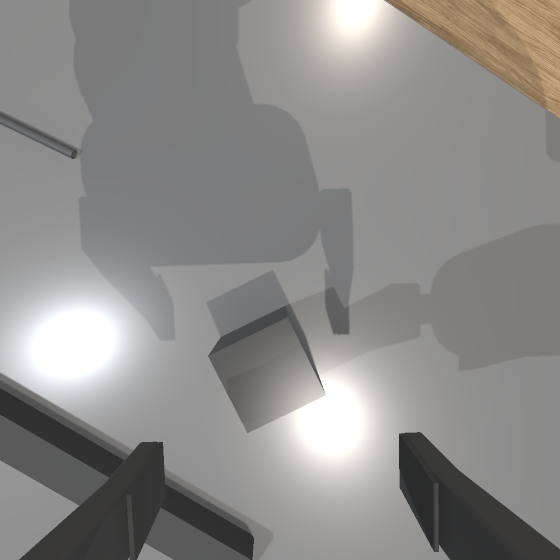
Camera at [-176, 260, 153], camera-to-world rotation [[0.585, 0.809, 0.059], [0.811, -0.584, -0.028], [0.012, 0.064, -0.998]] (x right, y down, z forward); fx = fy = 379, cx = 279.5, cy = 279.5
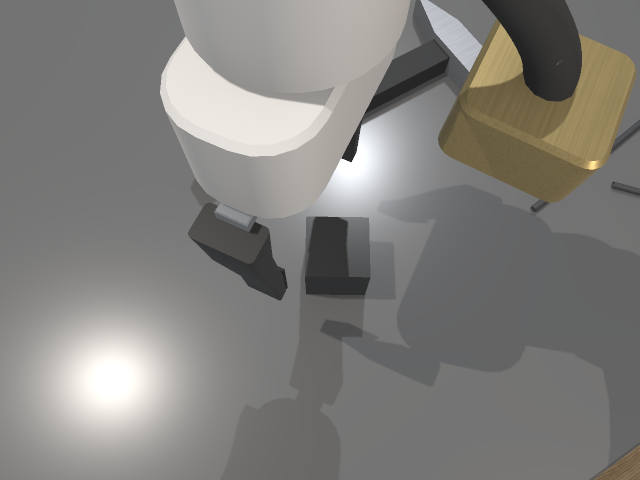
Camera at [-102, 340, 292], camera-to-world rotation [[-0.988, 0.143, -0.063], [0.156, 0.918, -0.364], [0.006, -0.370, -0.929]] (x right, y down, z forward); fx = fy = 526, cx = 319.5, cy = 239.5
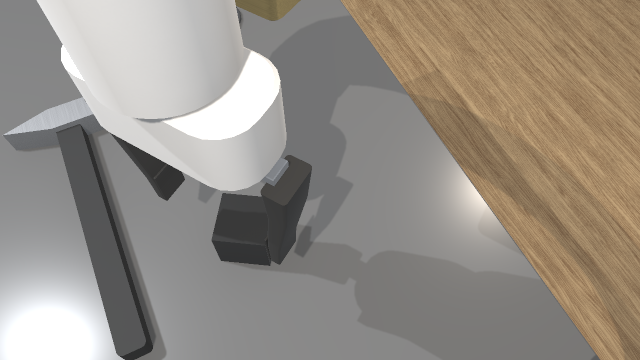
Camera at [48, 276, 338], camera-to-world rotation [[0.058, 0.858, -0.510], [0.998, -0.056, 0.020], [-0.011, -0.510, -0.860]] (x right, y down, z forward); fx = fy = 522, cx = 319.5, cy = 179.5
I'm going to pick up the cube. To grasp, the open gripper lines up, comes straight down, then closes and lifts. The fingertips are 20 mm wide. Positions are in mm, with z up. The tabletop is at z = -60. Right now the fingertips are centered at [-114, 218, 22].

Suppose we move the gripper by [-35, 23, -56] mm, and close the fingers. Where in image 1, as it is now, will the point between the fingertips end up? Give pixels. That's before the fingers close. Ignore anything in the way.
[276, 322]

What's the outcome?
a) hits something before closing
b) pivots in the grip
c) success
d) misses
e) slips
e
